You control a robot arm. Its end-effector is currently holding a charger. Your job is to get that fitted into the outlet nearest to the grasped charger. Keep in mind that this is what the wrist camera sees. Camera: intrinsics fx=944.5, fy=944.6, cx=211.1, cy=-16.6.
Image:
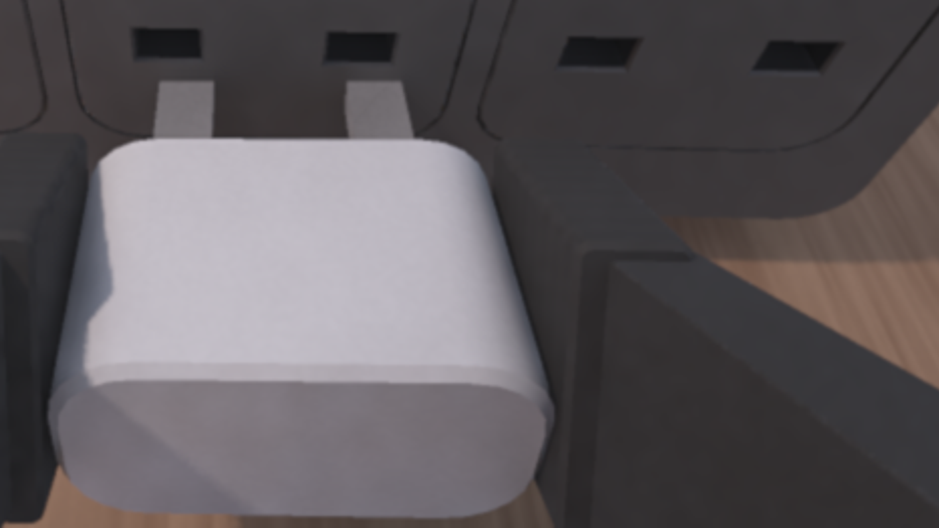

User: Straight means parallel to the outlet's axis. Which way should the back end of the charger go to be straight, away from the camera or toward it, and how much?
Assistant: Away from the camera, 11.8 degrees.
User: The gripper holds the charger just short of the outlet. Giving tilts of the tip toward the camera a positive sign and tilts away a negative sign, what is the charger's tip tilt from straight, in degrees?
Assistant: -11.8°
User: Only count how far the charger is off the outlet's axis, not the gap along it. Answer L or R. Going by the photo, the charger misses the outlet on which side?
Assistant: R
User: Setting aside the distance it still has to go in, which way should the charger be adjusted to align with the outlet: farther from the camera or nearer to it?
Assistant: Nearer
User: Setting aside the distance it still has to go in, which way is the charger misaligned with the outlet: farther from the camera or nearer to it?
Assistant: Farther
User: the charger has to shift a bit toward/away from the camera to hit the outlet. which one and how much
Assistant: toward, 7.3 mm
